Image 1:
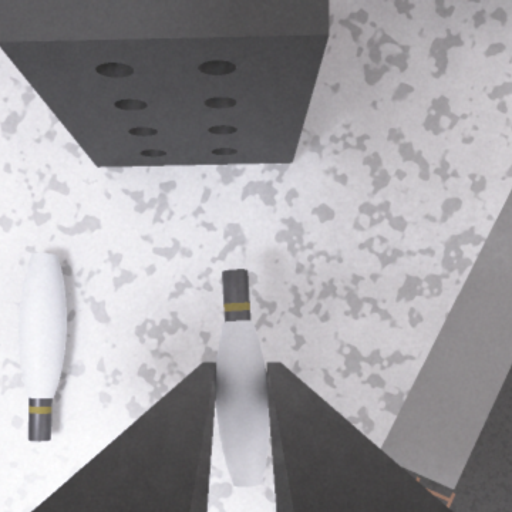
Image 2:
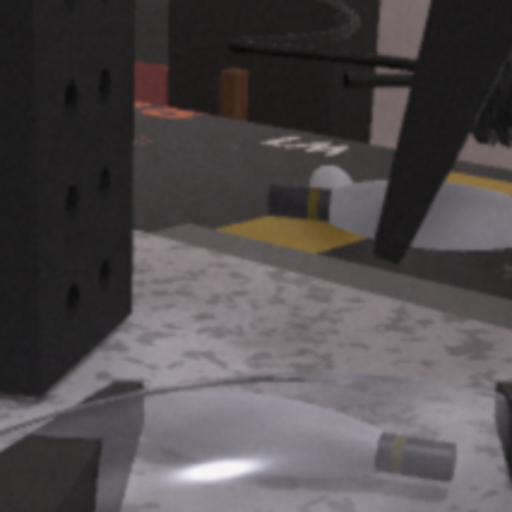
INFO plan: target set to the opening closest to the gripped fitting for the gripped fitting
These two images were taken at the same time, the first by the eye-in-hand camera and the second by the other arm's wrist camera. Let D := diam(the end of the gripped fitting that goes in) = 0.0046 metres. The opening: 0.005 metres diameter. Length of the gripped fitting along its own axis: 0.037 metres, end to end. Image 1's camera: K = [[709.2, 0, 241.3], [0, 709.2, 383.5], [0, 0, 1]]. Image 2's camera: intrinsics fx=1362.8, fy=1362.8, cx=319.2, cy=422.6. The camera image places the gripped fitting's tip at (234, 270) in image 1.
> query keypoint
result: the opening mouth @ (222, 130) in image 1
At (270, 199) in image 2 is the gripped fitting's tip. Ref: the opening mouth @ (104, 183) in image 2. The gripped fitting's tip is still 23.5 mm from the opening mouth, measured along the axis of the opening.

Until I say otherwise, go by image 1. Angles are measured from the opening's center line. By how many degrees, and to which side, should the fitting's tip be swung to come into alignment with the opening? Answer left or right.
2 degrees, right
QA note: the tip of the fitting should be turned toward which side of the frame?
Right
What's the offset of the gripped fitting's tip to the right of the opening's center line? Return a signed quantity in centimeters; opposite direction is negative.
0.15
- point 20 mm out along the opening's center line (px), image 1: (225, 249)
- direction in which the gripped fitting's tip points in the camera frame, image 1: [-0.06, -1.00, -0.06]
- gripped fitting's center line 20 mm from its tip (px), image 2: (413, 213)
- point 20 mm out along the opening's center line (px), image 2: (243, 197)
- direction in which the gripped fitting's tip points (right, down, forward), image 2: [-0.99, -0.11, 0.11]
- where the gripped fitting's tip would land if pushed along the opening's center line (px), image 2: (108, 183)
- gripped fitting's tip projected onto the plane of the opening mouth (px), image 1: (231, 130)
